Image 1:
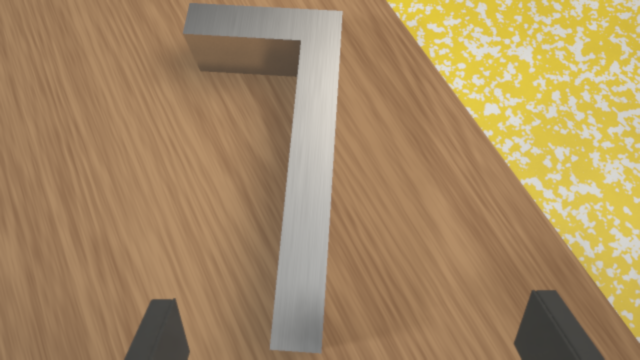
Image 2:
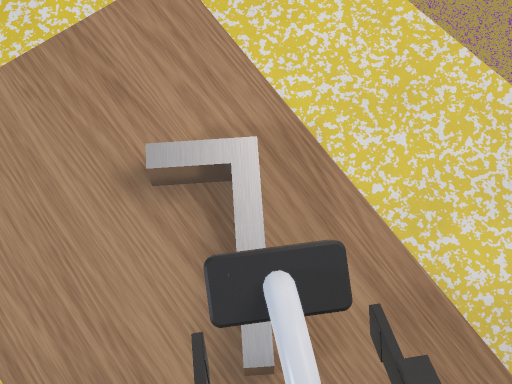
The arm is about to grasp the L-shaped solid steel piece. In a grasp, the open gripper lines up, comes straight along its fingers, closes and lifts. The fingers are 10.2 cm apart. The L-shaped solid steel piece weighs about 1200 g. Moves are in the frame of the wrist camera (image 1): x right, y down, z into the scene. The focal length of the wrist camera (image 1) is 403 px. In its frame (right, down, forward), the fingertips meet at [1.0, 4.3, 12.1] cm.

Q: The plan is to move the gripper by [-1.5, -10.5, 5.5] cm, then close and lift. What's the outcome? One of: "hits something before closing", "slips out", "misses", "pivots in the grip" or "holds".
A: misses
